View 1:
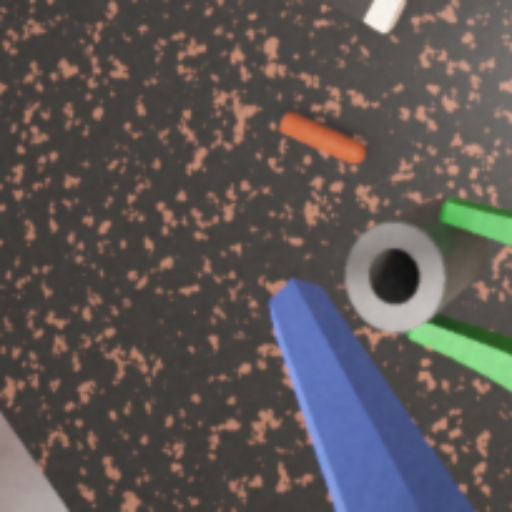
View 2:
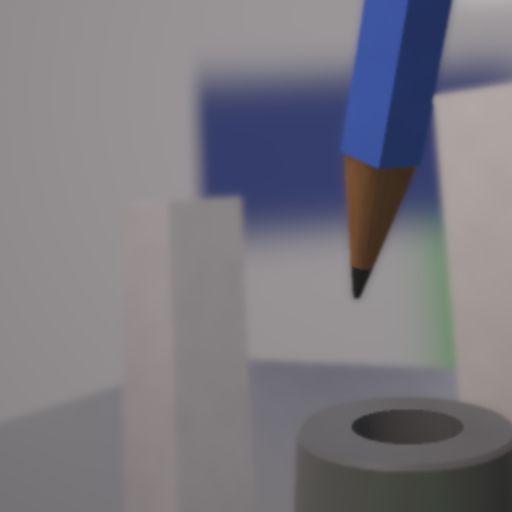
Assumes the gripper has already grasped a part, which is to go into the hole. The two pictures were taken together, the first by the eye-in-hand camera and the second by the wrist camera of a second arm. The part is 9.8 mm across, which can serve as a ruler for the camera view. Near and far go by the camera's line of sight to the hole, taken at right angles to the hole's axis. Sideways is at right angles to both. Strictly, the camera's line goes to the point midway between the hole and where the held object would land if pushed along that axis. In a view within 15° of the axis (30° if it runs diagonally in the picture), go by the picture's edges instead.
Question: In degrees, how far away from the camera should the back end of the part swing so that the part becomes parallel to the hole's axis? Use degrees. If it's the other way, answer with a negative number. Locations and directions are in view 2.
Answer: 28
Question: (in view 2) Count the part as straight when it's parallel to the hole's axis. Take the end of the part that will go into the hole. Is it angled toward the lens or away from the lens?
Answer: Away from the lens
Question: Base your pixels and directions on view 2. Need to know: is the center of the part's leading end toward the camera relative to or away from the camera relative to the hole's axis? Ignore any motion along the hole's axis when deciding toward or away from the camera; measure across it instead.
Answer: Away
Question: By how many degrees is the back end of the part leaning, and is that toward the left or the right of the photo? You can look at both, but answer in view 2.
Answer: 9°, toward the right.
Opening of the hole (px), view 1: [394, 276]
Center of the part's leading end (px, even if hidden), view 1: [287, 287]
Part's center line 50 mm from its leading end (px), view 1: [321, 356]
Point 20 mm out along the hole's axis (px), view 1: [357, 300]
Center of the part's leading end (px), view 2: [356, 297]
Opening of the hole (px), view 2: [407, 425]
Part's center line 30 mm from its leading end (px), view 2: [399, 52]
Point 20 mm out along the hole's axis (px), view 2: [408, 203]
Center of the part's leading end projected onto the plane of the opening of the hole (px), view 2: [355, 380]
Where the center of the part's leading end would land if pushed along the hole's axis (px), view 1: [307, 277]
